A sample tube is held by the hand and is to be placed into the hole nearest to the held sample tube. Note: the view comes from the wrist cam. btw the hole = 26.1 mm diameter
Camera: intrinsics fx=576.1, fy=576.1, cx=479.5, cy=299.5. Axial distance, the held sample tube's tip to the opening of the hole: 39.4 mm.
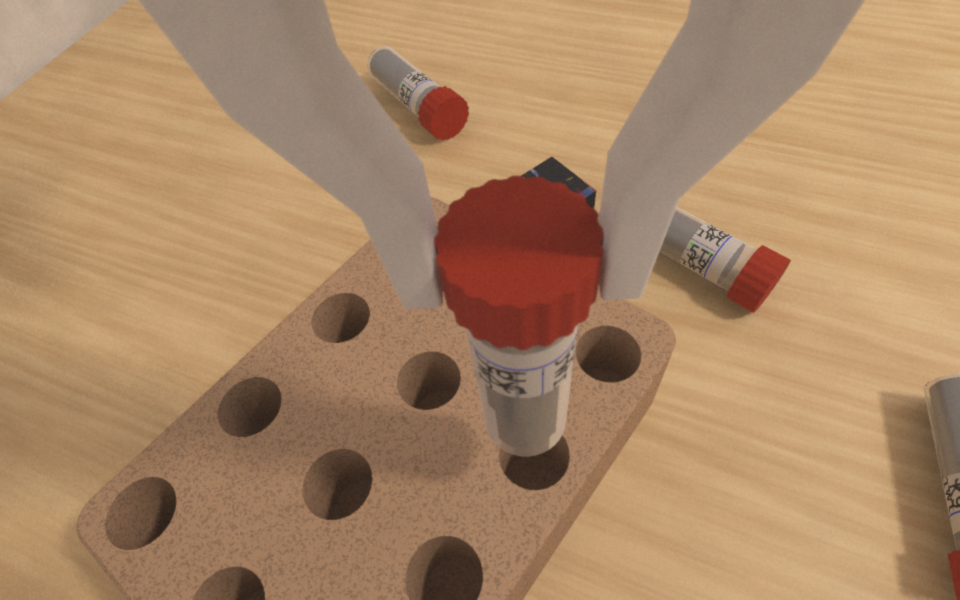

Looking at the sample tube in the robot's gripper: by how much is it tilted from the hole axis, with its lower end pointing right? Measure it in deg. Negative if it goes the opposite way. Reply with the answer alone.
0
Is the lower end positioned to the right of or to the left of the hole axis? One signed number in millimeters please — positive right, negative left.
-2.6
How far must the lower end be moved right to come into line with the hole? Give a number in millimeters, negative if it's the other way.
2.6
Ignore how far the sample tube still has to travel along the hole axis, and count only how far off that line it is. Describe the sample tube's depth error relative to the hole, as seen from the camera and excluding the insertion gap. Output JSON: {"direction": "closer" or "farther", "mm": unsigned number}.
{"direction": "closer", "mm": 1.7}
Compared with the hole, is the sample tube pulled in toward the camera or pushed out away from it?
Pulled in
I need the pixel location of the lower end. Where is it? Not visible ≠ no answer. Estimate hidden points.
[525, 417]
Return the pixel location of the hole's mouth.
[534, 454]
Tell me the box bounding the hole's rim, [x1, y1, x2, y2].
[498, 420, 569, 490]
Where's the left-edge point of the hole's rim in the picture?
[498, 454]
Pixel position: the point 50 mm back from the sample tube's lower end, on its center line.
[522, 337]
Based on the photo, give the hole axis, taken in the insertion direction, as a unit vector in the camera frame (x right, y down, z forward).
[0.08, 0.56, 0.83]
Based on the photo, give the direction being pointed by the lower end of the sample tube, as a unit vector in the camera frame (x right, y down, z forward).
[0.08, 0.55, 0.83]
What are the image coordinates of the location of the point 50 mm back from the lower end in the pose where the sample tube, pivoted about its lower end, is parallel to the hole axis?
[520, 336]
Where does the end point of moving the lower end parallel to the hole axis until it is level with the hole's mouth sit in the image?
[527, 459]
